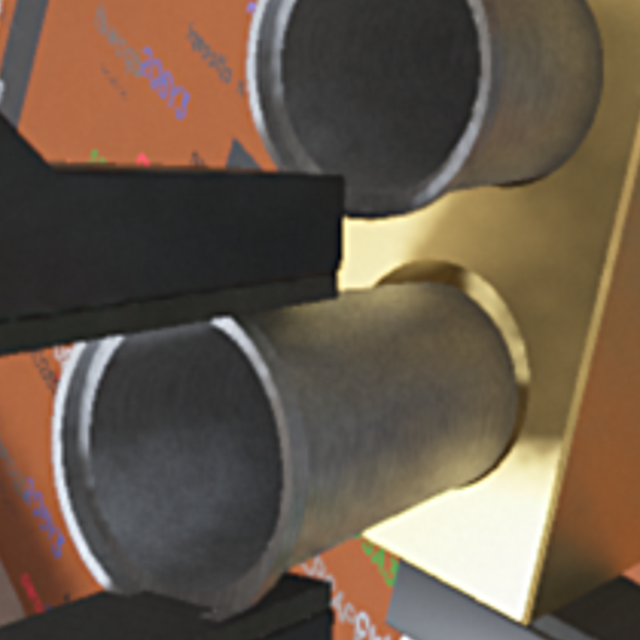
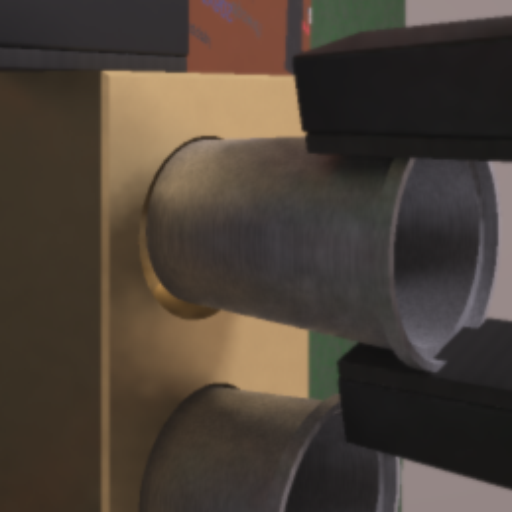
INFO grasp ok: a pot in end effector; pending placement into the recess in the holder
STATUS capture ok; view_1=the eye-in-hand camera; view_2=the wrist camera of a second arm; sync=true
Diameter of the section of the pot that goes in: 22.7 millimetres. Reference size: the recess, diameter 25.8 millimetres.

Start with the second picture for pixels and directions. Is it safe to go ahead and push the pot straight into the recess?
Yes. It's lined up and straight, so slide it straight in.
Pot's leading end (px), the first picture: (433, 384)
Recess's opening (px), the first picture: (433, 375)
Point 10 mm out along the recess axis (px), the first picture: (374, 390)
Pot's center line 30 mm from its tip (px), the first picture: (236, 437)
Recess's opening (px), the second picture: (205, 227)
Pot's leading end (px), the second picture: (204, 220)
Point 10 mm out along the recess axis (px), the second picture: (262, 232)
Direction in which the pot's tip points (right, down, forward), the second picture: [-0.86, 0.00, 0.51]
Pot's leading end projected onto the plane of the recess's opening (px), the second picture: (203, 220)
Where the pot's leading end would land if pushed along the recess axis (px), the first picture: (434, 384)
